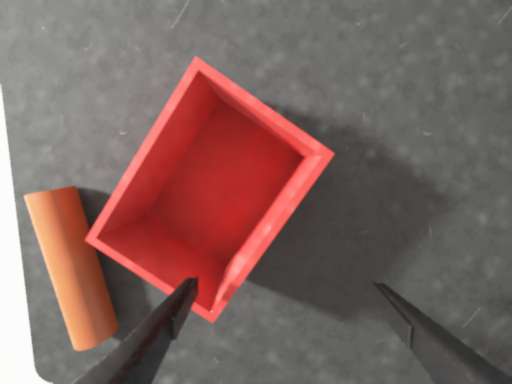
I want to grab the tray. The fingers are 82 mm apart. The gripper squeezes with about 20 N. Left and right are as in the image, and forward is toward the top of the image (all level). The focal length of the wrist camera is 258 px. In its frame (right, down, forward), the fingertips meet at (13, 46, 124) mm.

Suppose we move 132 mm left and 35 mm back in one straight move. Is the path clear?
Yes.

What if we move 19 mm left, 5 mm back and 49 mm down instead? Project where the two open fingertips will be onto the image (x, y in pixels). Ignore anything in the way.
(189, 256) and (311, 259)

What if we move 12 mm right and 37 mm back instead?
(223, 354) and (390, 361)
